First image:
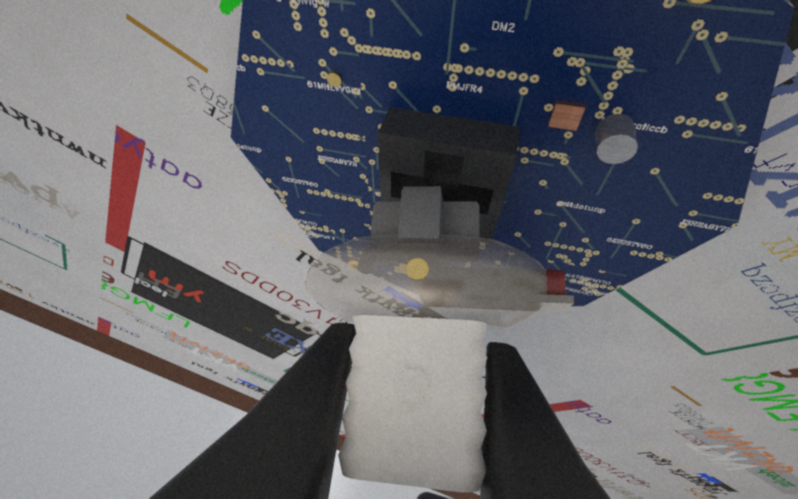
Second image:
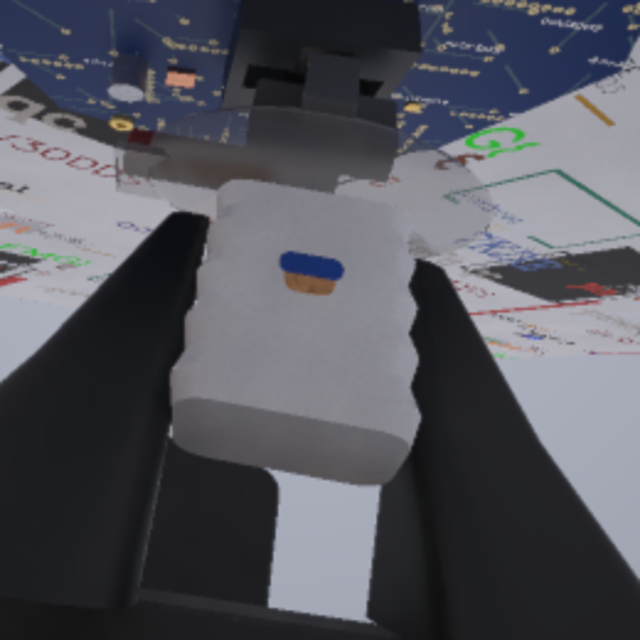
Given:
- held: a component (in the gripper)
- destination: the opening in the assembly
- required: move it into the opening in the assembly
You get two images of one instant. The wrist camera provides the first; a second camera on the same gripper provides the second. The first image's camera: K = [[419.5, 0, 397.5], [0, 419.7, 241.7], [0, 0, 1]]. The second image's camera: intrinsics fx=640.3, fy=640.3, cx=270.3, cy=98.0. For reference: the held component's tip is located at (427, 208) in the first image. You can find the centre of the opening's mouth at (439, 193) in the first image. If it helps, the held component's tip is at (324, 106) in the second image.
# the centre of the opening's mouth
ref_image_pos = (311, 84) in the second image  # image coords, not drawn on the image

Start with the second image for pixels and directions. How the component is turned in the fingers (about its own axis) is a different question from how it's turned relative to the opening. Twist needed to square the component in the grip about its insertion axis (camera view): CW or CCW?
CW
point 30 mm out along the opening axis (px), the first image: (413, 292)
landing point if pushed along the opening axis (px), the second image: (324, 83)
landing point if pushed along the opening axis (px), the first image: (431, 195)
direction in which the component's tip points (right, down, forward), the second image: [0.14, -0.65, 0.74]

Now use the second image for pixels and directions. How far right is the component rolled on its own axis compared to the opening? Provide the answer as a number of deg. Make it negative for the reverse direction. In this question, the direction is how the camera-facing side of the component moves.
-6.5

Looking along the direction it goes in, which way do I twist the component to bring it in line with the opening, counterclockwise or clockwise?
Twist it 6.5° clockwise.
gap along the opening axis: 4.8 mm
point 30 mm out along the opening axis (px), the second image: (309, 241)

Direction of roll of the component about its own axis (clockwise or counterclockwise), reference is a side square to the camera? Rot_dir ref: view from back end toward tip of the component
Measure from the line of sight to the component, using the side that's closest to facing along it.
clockwise

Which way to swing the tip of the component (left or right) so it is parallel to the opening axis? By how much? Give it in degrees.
4.4 degrees left

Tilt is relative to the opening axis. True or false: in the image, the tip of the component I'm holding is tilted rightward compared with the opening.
True
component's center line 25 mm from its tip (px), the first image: (421, 308)
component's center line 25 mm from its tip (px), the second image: (312, 212)

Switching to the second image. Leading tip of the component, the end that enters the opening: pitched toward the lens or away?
Away

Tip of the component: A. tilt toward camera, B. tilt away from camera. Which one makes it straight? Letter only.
A

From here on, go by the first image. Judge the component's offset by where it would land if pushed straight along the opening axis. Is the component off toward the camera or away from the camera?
away from the camera

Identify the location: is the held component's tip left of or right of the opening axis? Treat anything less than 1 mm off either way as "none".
left

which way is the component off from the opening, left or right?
left
